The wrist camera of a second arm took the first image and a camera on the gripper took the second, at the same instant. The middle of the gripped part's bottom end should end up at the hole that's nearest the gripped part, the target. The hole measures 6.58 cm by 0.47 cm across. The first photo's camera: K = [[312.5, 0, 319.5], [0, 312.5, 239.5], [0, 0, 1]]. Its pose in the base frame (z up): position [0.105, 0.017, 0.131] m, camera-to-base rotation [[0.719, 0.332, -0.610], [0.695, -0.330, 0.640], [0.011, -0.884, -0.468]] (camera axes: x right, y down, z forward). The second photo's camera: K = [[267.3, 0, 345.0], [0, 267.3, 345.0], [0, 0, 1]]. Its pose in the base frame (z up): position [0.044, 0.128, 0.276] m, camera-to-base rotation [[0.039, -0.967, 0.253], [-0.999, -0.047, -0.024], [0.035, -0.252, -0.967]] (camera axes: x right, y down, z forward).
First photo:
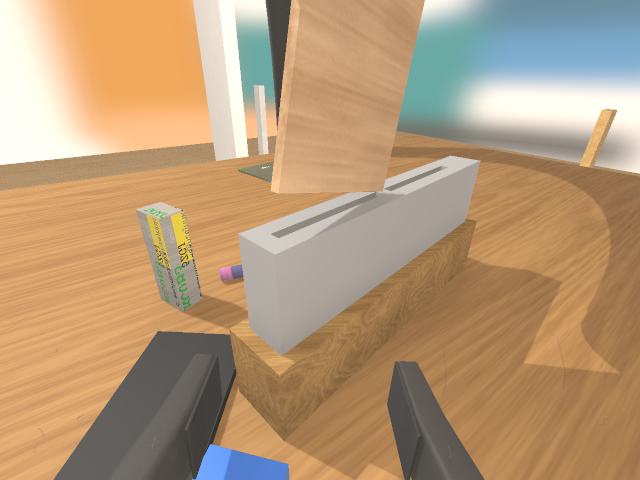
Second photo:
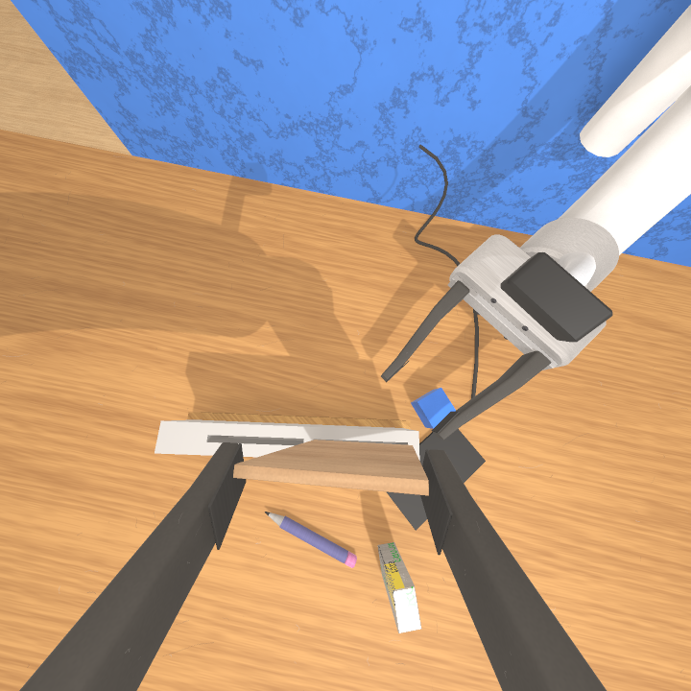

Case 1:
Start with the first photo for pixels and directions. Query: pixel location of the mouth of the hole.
[335, 211]
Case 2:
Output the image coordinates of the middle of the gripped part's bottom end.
[336, 191]
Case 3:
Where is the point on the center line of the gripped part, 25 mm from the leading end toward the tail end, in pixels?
[347, 127]
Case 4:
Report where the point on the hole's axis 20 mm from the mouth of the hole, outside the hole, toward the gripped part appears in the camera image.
[337, 164]
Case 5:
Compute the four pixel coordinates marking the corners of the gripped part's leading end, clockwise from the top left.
[270, 191], [375, 189], [382, 191], [278, 194]
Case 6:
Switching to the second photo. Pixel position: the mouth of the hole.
[360, 444]
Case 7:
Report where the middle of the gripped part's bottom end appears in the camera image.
[361, 445]
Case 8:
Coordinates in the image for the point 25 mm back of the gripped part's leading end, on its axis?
[356, 450]
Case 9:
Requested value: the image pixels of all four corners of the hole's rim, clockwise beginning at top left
[313, 439], [407, 442], [407, 449], [312, 446]
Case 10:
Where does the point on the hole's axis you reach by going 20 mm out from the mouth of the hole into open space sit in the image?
[363, 447]
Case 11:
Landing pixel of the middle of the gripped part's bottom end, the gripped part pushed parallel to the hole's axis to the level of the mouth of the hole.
[360, 444]
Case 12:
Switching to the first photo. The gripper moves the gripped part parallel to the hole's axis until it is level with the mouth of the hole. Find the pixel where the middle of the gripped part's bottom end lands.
[335, 211]
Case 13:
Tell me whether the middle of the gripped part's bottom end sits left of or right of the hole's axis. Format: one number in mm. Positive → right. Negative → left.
0
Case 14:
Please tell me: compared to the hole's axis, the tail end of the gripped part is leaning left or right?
Right
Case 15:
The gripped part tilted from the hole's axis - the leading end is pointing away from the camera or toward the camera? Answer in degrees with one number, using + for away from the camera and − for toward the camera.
-10
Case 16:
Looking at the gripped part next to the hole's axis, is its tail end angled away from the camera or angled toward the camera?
Away
